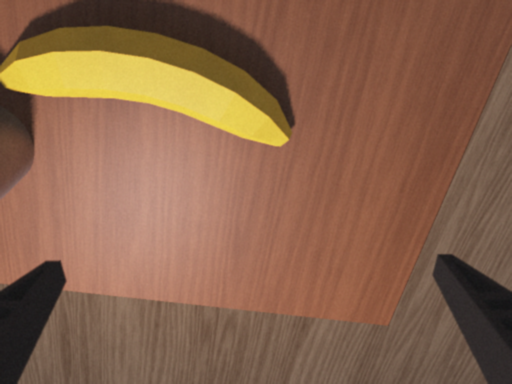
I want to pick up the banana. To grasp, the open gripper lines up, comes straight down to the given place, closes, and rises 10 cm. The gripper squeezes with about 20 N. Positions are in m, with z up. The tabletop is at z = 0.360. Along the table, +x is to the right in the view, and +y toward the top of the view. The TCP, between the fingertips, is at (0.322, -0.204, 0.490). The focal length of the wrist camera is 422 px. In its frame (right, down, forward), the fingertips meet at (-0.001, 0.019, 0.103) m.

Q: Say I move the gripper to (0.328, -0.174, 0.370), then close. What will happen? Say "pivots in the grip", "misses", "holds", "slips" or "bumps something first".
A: bumps something first

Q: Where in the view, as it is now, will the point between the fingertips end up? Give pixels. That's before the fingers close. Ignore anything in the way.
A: (260, 47)

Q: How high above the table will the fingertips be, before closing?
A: 0.010 m
